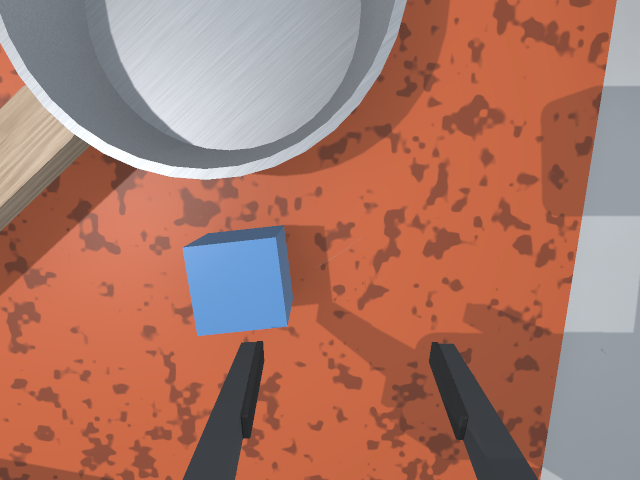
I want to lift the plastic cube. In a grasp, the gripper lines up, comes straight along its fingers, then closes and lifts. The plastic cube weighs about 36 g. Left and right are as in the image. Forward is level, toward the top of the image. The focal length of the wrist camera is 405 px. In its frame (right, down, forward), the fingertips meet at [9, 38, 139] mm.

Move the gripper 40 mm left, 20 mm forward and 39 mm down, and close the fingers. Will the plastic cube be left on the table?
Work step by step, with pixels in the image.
Open fingertips: [182, 266] and [314, 267]
Their height above the table: 9 mm
Way in: clear.
The fingers overlap it by 27 mm from their tips.
Width at the pads: 35 mm
Once gripped, the pads press on it about 5° from head-on.
Weight: about 36 g
Center of mass: [244, 275]
The pads can hold that.
Answer: No.
